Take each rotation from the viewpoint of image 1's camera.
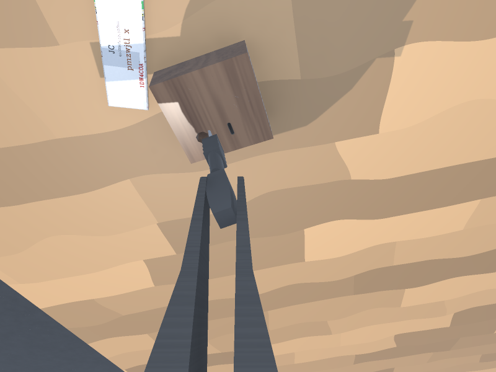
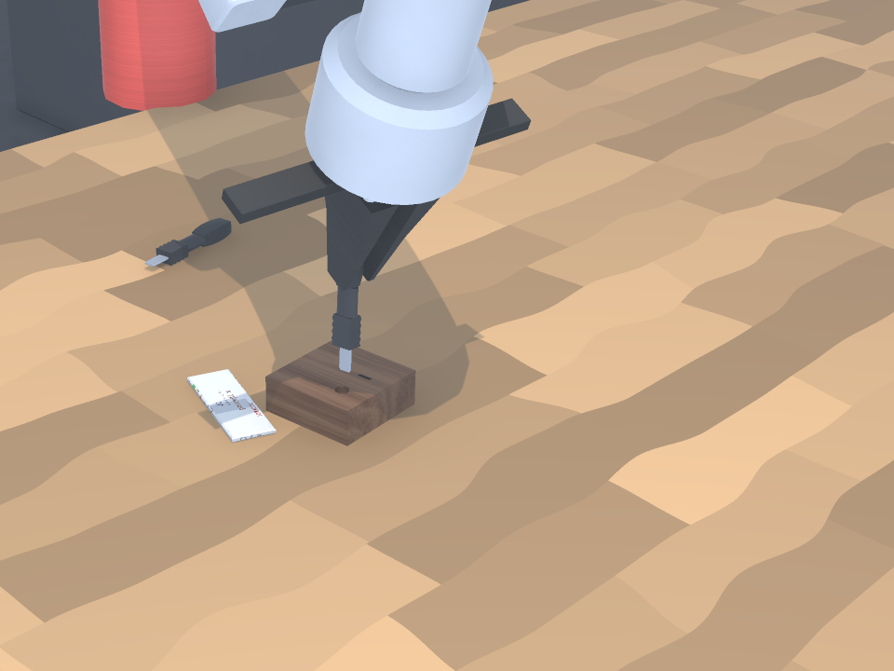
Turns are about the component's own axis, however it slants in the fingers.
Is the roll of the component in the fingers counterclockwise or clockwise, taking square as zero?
Counterclockwise
